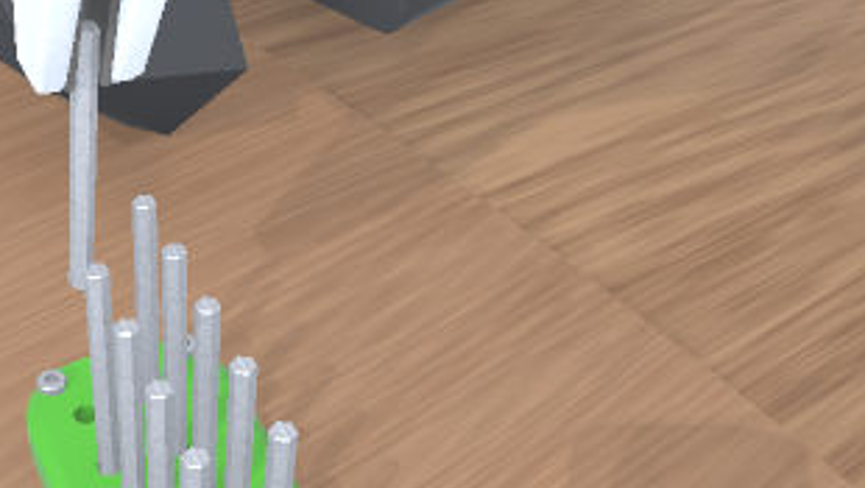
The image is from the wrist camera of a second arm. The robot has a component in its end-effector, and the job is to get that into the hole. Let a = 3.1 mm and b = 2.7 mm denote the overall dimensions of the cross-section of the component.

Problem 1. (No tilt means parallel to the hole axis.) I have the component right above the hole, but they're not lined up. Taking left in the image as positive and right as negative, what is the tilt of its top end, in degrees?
-3.6°
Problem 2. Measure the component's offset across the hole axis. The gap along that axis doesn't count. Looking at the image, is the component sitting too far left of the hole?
No
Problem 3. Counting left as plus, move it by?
0.8 mm
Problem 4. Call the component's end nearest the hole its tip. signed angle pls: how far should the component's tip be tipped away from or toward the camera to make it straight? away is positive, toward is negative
-3.6°
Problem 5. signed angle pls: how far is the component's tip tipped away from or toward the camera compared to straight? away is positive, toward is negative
+3.6°
